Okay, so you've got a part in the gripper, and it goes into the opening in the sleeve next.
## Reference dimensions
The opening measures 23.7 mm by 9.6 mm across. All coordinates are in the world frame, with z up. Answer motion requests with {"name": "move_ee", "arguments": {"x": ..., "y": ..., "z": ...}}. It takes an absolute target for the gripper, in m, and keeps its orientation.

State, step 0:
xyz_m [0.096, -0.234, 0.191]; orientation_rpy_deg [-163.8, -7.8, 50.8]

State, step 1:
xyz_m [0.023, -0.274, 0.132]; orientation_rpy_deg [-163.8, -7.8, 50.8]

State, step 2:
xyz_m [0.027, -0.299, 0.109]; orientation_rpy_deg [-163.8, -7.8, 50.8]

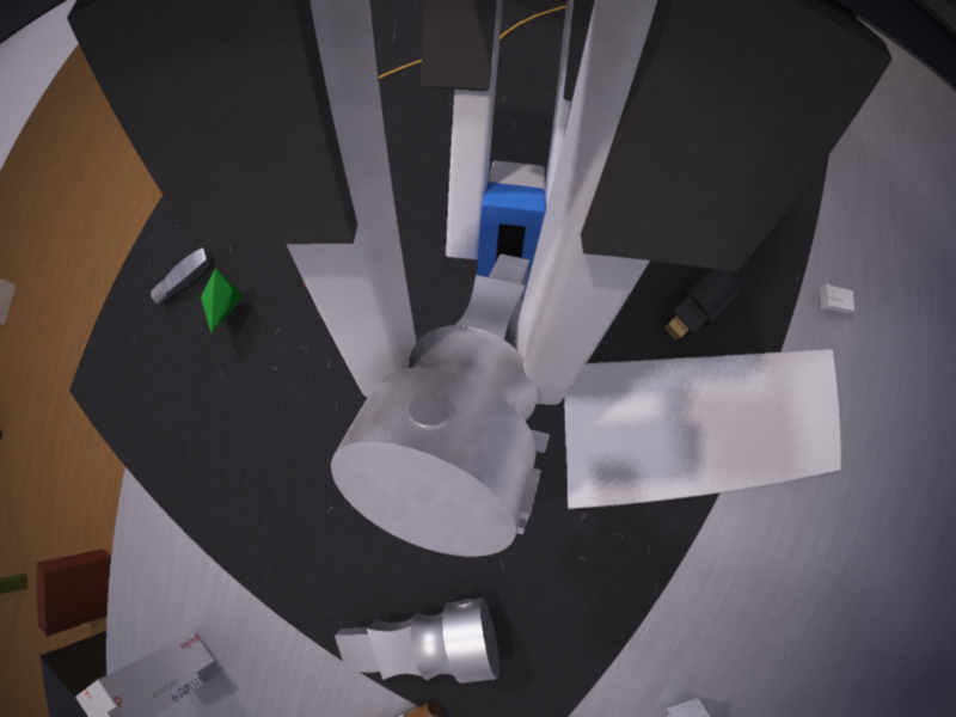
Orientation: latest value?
[-163.8, -7.8, 50.8]
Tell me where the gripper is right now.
[0.027, -0.299, 0.109]
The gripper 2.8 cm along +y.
{"name": "move_ee", "arguments": {"x": 0.027, "y": -0.271, "z": 0.109}}
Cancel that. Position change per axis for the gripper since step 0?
[-0.069, -0.065, -0.082]
